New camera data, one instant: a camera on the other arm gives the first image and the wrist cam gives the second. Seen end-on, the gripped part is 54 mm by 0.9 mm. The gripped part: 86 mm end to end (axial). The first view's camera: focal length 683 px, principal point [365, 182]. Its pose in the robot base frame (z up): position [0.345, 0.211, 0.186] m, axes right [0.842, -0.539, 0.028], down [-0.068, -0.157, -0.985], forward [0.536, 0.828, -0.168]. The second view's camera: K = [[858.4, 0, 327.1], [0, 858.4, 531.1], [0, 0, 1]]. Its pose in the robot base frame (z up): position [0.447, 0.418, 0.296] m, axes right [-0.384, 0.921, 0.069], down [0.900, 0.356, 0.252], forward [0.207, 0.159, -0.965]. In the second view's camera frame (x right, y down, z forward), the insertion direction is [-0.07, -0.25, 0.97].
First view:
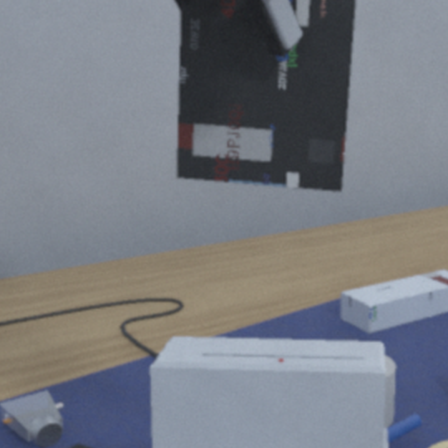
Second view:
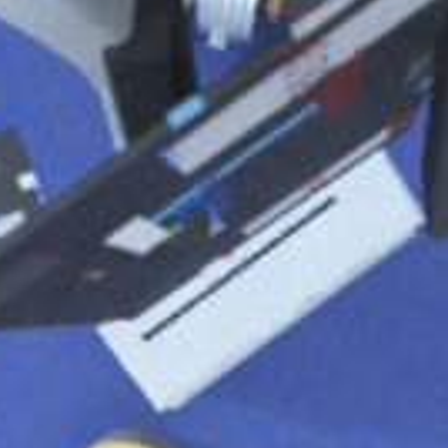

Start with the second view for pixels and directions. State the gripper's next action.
Swing the gripped part's top 3 degrees right, pivoting on its tip. Move the gripped part 7 mm left and 5 mm down in the image. Then push it straight in.

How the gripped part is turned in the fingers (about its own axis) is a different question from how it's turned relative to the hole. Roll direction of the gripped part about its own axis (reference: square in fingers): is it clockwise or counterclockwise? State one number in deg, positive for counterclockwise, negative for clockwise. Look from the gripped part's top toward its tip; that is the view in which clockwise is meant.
+32
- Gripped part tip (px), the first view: [259, 184]
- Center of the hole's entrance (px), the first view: [282, 356]
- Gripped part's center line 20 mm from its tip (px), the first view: [262, 123]
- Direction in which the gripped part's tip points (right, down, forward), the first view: [-0.08, 0.98, 0.20]
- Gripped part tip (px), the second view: [267, 225]
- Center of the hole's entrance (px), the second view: [238, 269]
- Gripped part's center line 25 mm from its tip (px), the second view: [256, 208]
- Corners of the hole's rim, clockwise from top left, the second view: [142, 335], [331, 195], [336, 202], [147, 341]
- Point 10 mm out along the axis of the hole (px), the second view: [237, 267]
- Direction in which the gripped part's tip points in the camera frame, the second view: [-0.01, -0.25, 0.97]
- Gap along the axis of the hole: 59 mm
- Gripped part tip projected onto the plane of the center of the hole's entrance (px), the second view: [266, 248]
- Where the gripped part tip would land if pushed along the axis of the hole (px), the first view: [258, 355]

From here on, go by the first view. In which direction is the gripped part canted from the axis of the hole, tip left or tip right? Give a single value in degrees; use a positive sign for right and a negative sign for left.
-3
